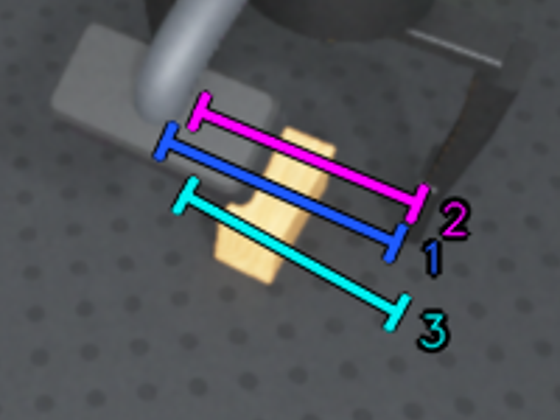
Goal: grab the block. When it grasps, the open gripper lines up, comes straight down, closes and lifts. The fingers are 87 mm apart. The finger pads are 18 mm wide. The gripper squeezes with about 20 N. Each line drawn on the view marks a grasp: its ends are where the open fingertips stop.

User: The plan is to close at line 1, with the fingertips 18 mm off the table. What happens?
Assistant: It's held firmly, and lifts cleanly.
